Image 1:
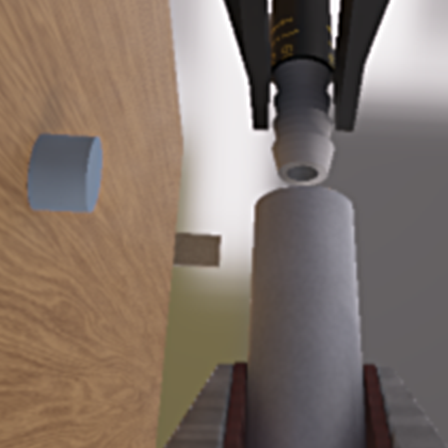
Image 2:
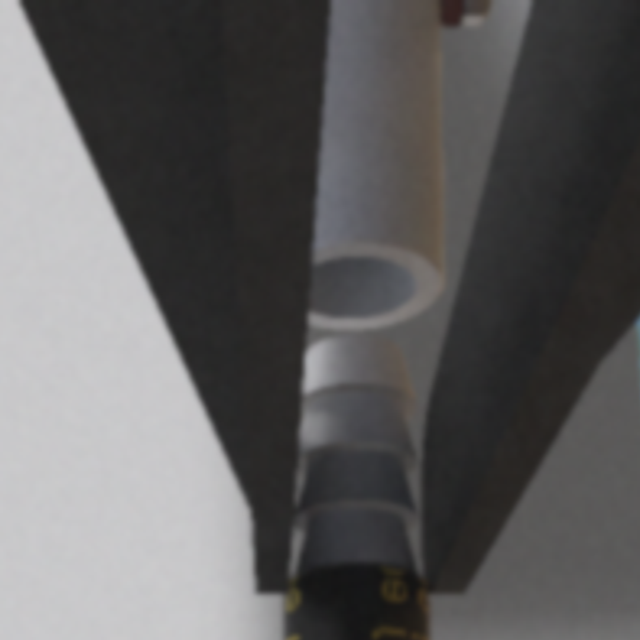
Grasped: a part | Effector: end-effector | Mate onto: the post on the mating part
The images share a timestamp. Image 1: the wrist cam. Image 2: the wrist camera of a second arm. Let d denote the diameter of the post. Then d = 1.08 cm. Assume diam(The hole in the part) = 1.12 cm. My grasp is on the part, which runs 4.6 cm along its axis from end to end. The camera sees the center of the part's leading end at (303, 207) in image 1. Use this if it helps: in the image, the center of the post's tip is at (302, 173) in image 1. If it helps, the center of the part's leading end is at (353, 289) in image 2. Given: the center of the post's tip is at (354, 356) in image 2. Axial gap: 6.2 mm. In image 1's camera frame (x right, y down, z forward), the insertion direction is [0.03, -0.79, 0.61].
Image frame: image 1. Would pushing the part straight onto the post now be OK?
Yes. It's lined up and straight, so push it straight on.

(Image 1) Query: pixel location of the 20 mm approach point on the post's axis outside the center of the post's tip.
(303, 292)

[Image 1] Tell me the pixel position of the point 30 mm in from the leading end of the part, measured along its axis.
(304, 412)

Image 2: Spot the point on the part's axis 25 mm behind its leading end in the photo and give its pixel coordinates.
(351, 26)

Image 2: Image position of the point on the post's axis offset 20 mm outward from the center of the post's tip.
(352, 143)

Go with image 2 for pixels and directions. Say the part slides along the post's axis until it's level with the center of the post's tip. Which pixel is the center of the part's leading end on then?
(354, 356)

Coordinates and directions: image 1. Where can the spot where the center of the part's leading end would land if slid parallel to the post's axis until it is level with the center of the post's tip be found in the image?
(302, 173)
